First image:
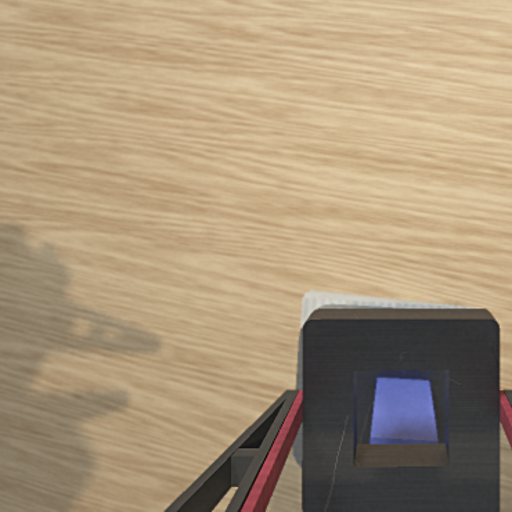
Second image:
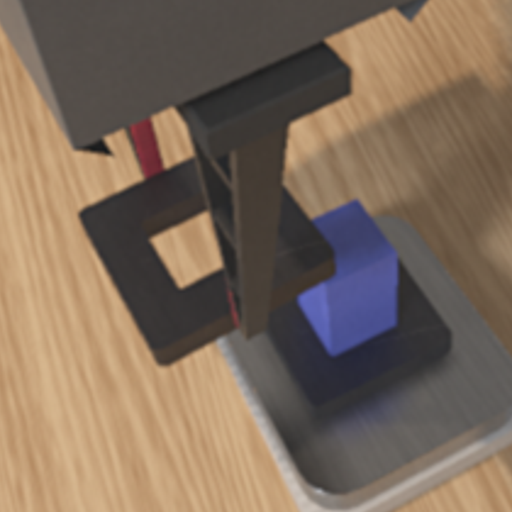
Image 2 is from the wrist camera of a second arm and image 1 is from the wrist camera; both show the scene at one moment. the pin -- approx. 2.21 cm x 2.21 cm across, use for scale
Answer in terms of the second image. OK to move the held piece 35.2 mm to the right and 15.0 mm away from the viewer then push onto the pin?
No. Turn the held piece 3° clockwise, as seen from its back end. Then make that move, and push it straight on.
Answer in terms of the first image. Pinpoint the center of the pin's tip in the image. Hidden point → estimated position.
(402, 472)
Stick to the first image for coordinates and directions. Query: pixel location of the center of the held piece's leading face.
(401, 399)
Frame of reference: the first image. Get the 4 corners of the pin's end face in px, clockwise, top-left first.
(370, 437), (438, 441), (433, 508), (366, 504)
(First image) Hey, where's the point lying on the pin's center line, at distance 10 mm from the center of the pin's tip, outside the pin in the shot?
(402, 498)
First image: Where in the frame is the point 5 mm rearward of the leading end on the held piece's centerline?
(401, 411)
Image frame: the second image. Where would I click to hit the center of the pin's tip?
(342, 240)
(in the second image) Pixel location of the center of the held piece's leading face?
(207, 251)
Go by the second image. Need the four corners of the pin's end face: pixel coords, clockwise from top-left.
(289, 229), (357, 198), (396, 252), (325, 286)
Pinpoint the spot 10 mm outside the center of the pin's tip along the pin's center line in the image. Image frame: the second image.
(340, 218)
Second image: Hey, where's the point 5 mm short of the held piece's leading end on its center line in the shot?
(204, 239)
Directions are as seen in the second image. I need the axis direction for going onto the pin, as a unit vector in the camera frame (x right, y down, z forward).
[0.07, 0.67, 0.74]
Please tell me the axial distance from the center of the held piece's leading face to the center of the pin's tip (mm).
24.6 mm
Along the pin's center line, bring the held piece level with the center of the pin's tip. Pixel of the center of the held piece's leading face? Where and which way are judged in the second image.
(220, 306)
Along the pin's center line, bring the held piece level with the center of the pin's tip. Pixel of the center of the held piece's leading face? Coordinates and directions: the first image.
(400, 355)
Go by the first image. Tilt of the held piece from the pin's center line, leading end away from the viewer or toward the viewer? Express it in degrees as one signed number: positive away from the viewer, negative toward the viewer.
0
